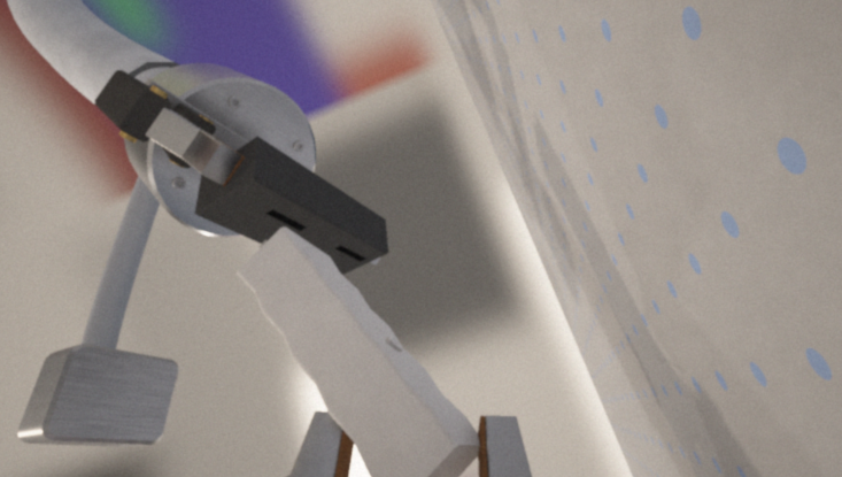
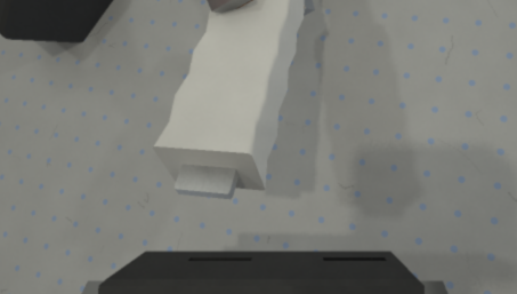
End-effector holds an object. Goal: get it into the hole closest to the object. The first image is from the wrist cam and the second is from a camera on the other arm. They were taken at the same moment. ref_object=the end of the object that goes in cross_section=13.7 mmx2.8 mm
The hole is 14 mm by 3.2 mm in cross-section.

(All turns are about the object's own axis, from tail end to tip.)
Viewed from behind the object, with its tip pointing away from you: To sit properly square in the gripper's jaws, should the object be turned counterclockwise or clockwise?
clockwise
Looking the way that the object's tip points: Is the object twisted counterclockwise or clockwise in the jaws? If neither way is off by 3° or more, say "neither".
counterclockwise
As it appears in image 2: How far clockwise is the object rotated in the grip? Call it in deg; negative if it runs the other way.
26.0
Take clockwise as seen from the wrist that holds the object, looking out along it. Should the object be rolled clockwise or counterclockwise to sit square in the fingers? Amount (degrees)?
clockwise, 26.0°
